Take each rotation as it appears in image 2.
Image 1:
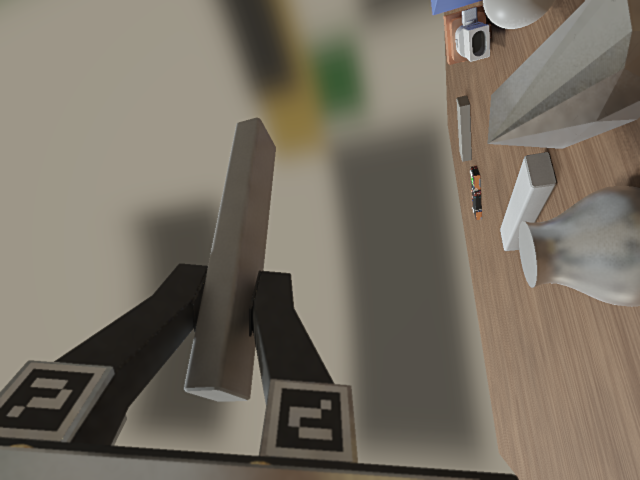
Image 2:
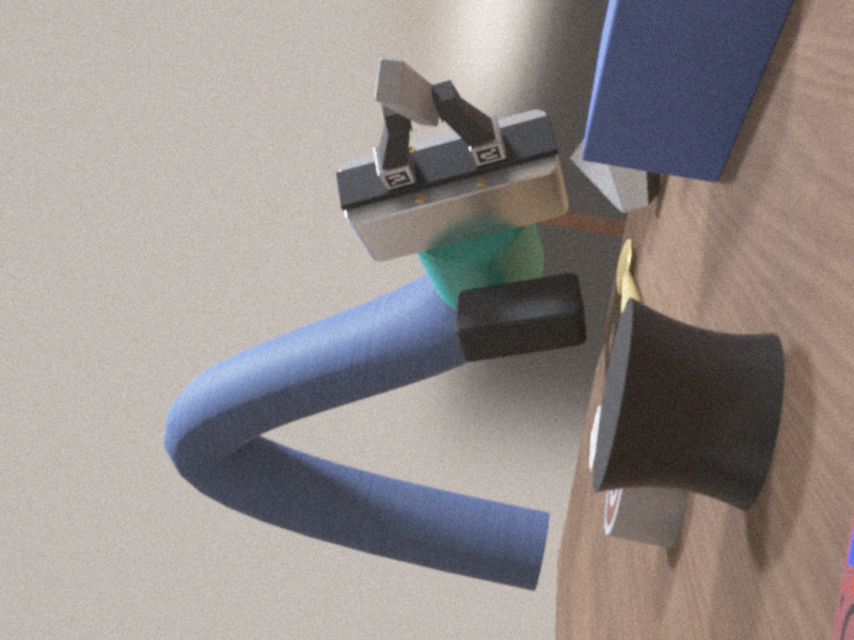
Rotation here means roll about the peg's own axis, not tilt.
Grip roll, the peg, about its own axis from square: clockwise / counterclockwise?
clockwise

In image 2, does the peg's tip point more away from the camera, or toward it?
toward
